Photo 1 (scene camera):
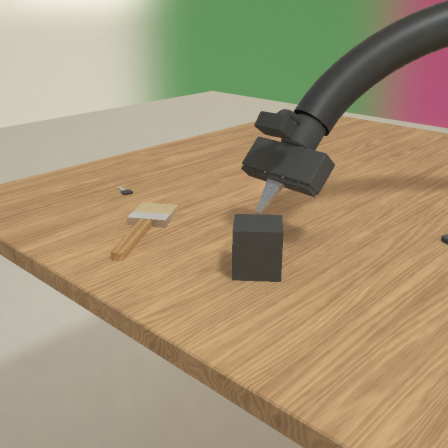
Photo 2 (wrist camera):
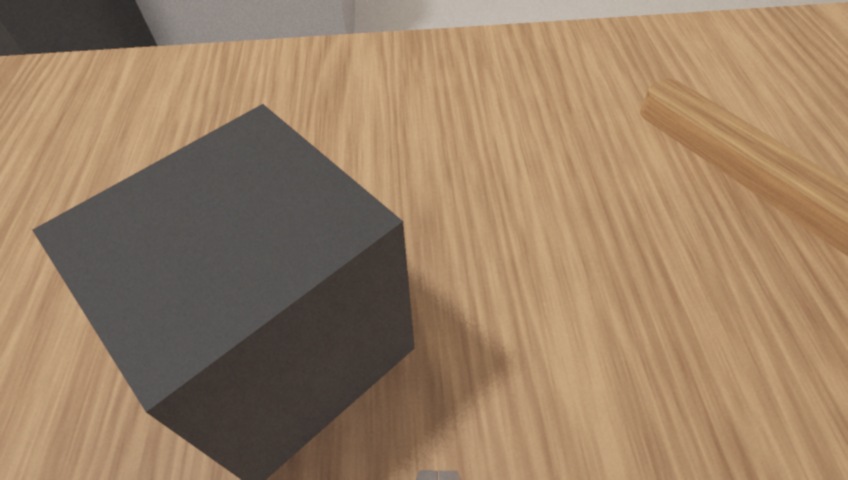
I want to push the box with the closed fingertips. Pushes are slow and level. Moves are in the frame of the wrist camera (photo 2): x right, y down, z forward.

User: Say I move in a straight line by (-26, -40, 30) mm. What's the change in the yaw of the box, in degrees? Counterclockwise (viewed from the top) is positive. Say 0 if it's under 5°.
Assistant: 16
